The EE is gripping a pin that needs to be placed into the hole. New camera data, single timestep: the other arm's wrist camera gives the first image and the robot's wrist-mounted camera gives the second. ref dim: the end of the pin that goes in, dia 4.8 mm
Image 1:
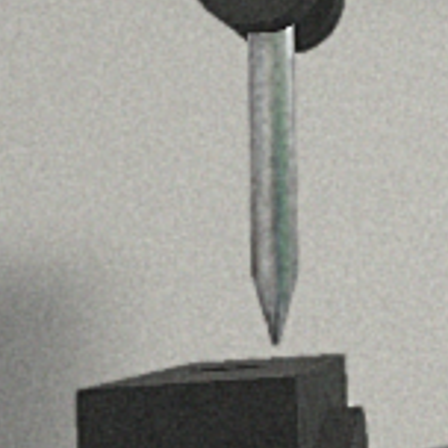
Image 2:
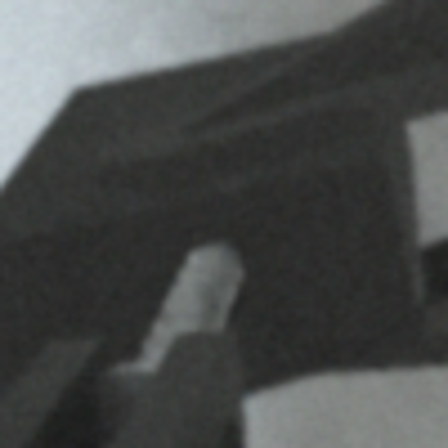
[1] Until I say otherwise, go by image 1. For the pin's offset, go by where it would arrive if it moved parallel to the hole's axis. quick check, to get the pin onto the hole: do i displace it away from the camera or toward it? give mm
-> away from the camera, 4.3 mm
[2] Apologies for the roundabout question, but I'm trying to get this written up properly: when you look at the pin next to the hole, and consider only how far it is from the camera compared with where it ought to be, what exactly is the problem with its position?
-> It's too close to the camera
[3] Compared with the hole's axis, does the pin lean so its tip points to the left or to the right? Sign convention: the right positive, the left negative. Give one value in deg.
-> -1
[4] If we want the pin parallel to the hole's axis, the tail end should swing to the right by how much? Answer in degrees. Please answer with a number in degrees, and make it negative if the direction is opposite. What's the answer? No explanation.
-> -1
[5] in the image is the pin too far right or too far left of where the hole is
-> too far right
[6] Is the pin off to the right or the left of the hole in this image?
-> The right
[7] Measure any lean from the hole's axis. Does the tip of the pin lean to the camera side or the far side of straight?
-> It leans to the camera side, by 3°.
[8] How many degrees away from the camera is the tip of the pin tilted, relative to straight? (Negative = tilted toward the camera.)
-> -3°
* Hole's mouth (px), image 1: [227, 368]
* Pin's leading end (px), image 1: [275, 345]
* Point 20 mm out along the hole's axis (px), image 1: [221, 174]
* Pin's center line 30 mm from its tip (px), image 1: [271, 54]
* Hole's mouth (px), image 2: [204, 302]
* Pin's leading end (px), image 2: [224, 245]
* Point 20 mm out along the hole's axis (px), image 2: [179, 394]
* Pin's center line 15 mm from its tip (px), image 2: [197, 307]
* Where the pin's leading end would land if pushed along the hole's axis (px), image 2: [226, 237]
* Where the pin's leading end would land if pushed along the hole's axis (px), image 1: [276, 367]
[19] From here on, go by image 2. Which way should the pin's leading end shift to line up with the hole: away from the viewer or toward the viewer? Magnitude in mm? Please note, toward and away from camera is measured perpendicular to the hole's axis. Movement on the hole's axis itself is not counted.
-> Away, 6.5 mm
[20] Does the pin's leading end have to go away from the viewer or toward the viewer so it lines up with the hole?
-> Away
